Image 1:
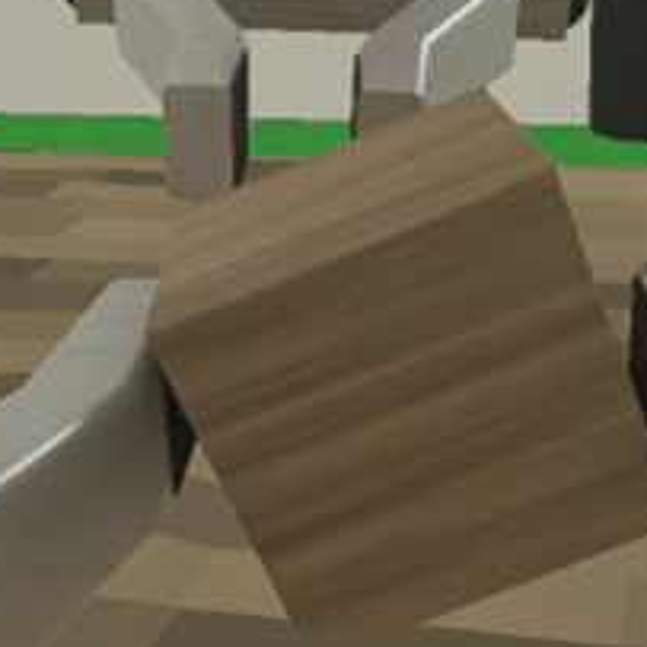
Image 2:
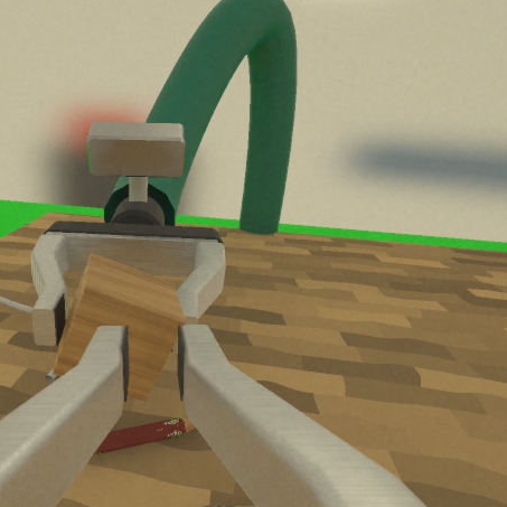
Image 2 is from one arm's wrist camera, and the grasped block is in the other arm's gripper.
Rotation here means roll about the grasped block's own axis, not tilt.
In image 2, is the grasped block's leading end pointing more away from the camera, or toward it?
toward

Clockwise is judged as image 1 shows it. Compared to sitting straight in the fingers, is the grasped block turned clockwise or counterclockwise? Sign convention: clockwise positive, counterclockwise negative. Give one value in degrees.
-20.6

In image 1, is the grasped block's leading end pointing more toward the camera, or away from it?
away

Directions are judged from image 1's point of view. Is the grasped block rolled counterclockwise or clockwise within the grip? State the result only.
counterclockwise

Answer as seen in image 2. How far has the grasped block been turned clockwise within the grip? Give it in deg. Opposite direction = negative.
20.6

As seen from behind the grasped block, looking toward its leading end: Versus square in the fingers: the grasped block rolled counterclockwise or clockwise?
counterclockwise
